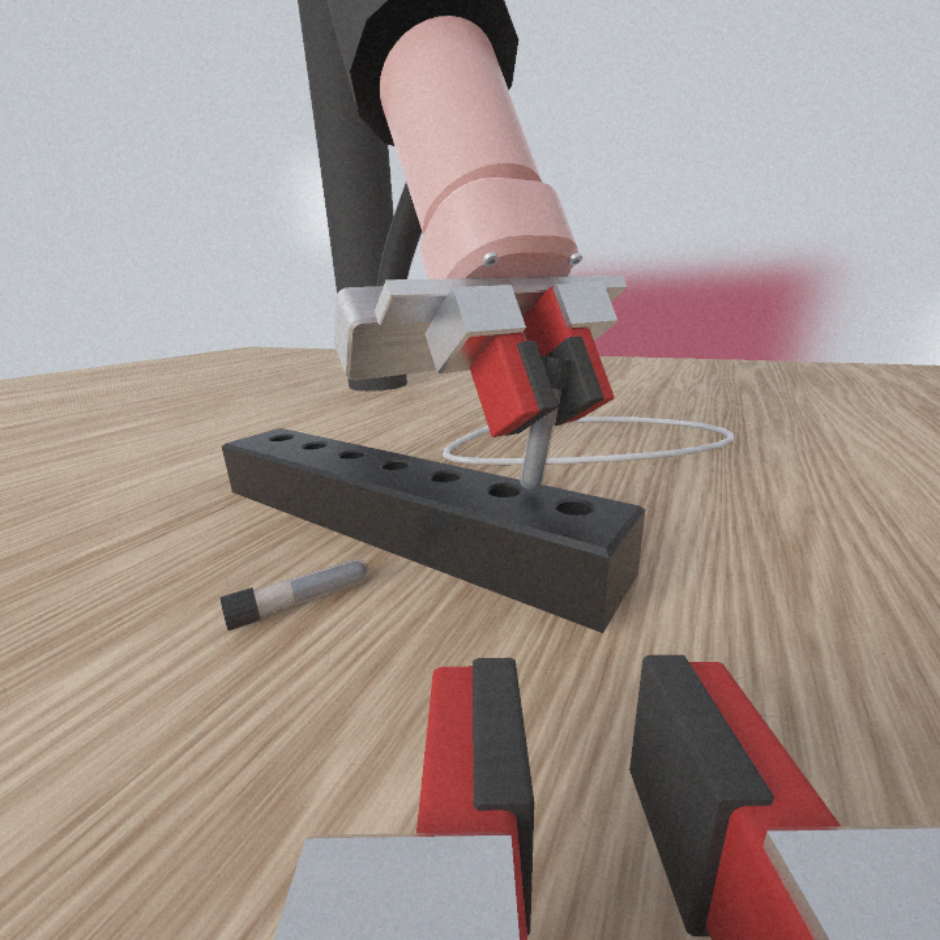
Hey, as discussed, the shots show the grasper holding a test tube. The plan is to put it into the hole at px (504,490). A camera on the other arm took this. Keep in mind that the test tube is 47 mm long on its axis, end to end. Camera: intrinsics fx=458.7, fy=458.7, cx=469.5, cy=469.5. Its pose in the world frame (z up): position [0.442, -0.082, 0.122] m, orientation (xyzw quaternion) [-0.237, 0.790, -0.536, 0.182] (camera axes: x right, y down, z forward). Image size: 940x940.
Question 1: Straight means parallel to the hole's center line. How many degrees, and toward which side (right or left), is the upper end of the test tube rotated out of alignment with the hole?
10° to the right

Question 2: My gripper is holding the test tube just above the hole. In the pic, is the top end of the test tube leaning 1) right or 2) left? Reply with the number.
1

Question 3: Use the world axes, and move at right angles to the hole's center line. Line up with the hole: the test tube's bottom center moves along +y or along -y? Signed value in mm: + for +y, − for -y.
2.1

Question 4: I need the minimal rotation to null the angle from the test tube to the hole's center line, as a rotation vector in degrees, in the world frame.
[-10, 5, 0]

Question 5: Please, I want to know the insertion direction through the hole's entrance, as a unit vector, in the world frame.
[0.00, 0.00, -1.00]

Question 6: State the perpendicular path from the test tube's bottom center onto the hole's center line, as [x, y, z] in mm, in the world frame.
[9.5, 2.1, 0.0]

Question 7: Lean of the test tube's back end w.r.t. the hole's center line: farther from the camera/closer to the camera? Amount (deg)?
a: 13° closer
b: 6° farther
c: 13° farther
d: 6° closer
b

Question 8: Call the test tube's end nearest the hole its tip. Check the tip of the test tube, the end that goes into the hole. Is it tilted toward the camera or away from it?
Toward the camera
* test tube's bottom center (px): [529, 489]
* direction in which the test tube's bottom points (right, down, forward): [-0.14, 0.95, 0.27]
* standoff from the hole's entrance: 1.5 mm
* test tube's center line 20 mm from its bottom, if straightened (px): [530, 436]
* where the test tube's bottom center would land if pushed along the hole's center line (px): [529, 493]
